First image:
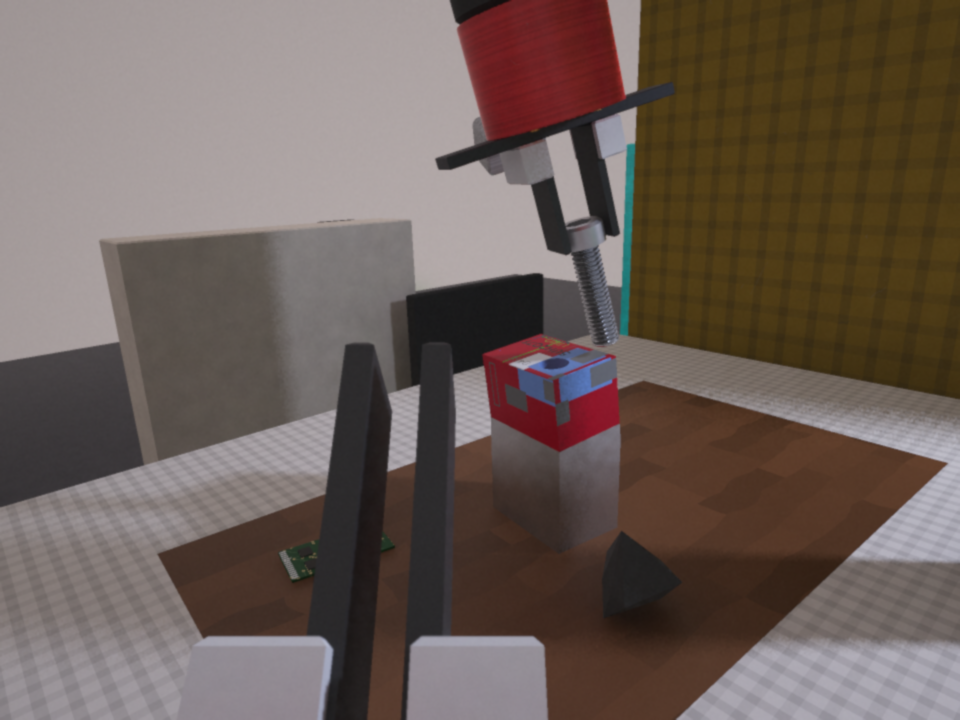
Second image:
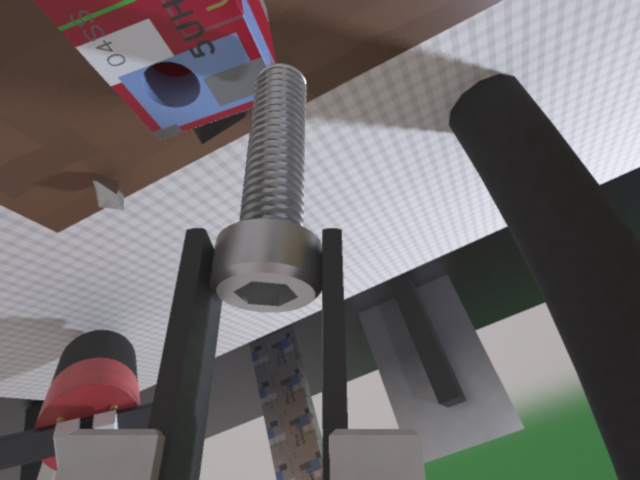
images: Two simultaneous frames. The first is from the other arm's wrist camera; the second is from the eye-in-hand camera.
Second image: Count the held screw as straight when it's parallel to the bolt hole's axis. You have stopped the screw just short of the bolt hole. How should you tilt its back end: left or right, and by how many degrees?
Right, 9.6°
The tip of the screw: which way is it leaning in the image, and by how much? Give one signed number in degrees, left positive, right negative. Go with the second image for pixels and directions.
-9.6°
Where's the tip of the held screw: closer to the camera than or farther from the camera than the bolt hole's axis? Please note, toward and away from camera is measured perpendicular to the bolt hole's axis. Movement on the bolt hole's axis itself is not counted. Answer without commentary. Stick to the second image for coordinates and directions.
Closer
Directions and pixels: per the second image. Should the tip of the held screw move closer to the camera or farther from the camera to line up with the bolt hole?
Farther
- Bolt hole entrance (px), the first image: [553, 363]
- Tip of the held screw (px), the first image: [605, 341]
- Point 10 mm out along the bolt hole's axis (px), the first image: [552, 346]
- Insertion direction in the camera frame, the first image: [0.12, 0.93, 0.34]
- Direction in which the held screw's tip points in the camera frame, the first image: [0.28, 0.89, 0.37]
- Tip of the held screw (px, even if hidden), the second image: [281, 84]
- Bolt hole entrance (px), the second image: [171, 85]
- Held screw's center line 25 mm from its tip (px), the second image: [277, 144]
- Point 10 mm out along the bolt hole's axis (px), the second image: [171, 108]
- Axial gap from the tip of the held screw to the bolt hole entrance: 5.6 mm
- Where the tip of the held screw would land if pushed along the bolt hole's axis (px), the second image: [279, 72]
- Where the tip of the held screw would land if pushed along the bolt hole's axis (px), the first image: [606, 350]
